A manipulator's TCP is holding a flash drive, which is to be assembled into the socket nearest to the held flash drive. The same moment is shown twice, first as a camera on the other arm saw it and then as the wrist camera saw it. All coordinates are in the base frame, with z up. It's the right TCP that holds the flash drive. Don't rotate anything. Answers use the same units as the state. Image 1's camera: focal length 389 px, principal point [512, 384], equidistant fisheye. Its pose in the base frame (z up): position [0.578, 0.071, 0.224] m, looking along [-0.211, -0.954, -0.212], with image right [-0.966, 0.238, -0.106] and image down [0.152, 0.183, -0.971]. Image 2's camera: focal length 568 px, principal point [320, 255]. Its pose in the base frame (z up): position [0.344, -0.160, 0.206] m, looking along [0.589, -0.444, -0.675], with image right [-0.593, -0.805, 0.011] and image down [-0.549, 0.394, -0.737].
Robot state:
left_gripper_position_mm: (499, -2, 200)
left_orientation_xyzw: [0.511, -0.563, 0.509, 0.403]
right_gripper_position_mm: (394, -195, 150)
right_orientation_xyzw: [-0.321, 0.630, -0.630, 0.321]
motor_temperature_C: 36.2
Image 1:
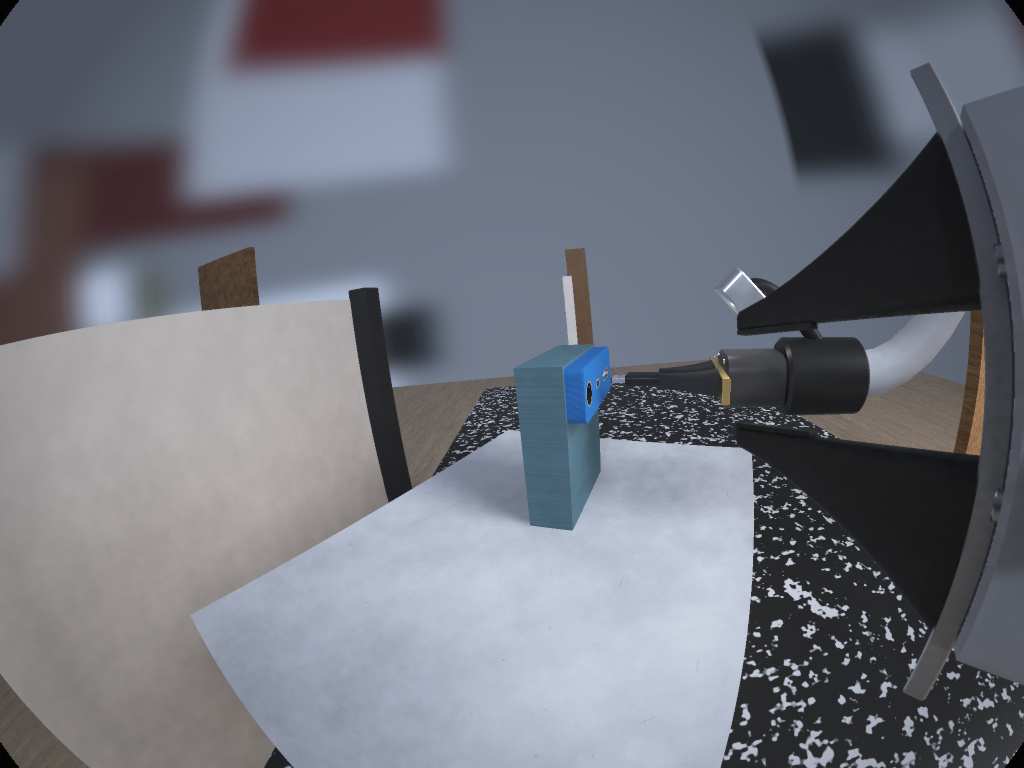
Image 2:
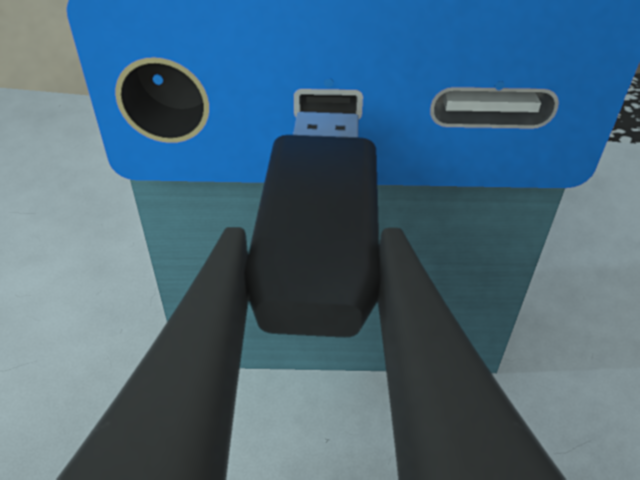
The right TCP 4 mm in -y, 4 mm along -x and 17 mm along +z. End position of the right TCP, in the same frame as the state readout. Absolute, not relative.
(390, -199, 167)
